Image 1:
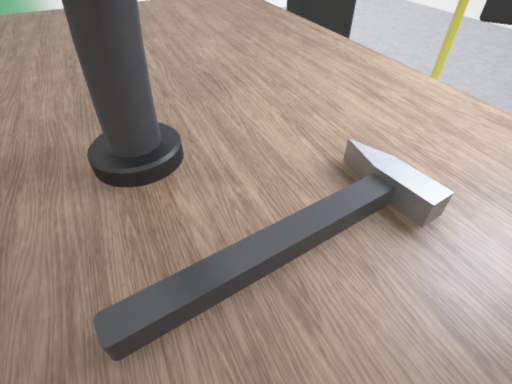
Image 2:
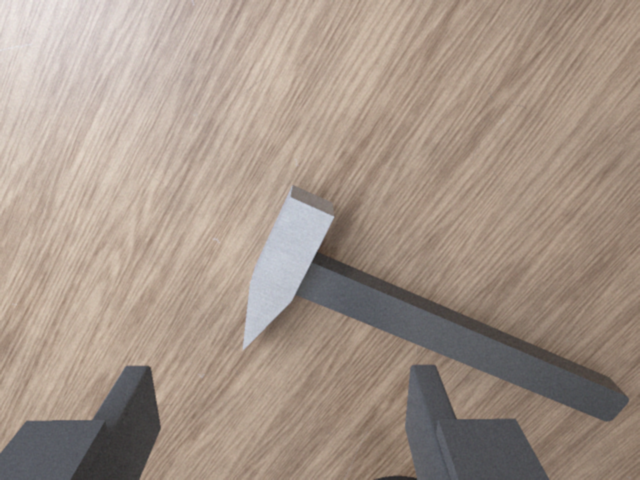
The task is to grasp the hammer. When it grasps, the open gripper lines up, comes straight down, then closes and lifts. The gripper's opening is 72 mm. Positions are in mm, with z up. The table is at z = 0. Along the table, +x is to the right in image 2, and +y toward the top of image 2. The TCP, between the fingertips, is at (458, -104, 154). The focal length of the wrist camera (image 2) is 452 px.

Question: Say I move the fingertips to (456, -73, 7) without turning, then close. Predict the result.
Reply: A finger catches its edge, and pushes it aside.

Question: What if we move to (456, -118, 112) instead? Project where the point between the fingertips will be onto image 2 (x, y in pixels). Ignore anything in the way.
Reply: (285, 348)

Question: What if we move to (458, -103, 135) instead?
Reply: (286, 352)

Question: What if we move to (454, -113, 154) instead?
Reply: (268, 418)

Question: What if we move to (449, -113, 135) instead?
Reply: (258, 378)

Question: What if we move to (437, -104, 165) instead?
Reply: (201, 424)

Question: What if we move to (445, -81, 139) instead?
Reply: (240, 299)
